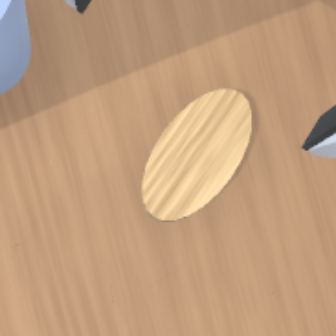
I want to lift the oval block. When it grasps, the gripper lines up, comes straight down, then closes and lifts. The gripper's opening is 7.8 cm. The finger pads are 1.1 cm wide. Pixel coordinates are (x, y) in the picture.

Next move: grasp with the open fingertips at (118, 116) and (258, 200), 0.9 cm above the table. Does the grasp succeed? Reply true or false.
true
